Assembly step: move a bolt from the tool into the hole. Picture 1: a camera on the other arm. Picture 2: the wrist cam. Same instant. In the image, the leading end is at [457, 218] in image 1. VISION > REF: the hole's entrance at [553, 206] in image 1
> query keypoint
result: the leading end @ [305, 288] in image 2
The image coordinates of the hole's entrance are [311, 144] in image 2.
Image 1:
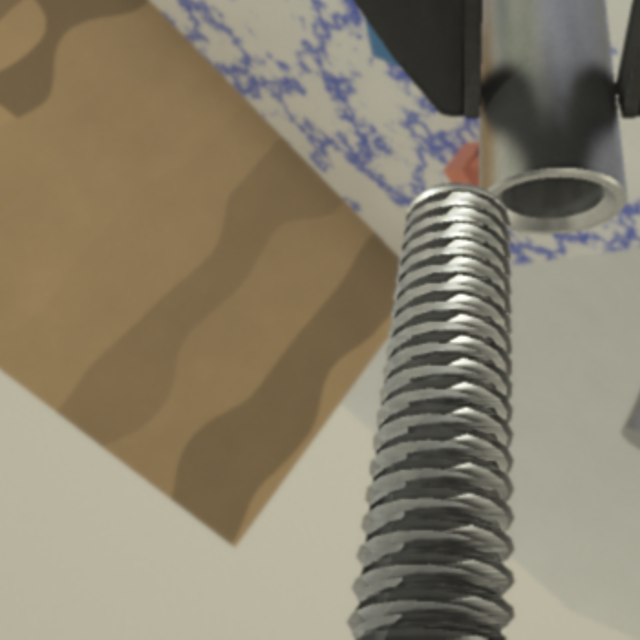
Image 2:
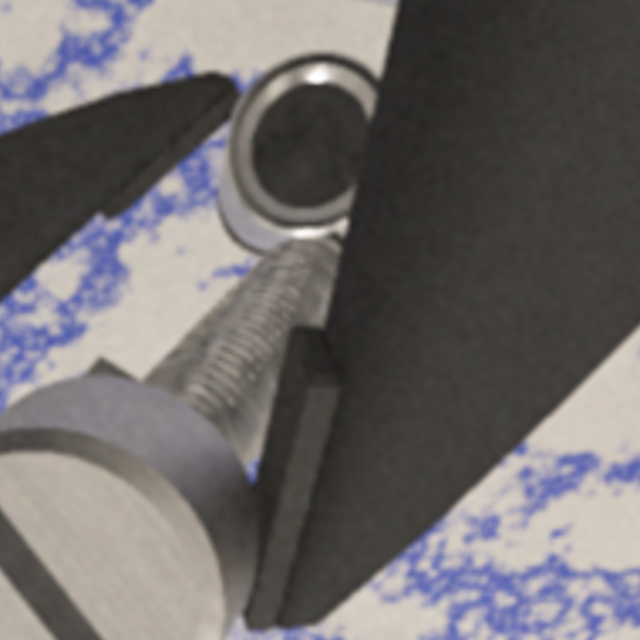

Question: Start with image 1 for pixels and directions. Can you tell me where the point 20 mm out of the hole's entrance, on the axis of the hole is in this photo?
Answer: [562, 362]
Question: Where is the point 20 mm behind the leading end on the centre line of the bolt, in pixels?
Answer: [447, 371]
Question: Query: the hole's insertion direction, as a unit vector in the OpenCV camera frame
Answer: [0.00, -0.90, 0.44]
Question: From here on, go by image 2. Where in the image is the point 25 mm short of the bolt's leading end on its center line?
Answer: [251, 355]
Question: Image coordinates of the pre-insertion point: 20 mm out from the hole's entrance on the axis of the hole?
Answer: [327, 121]
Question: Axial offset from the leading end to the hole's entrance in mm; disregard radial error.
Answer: 6 mm
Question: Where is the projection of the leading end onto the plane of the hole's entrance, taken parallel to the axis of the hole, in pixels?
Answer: [302, 289]
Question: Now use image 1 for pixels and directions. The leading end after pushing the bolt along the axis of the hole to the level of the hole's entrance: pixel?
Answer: [458, 171]
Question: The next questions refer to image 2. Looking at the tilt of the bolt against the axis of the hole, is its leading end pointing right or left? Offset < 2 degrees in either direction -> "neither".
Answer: right
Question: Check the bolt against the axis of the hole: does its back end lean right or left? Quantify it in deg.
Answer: 14.4 degrees left
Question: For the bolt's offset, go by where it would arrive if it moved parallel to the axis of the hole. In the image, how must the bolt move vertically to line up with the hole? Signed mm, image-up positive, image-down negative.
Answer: +15 mm
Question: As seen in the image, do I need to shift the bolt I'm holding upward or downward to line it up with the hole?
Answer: upward
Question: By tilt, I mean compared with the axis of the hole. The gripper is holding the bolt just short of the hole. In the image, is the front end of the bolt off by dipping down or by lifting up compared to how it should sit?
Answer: up
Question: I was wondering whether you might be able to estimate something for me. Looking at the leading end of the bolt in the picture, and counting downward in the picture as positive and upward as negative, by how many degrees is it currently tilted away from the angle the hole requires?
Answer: -14.6°
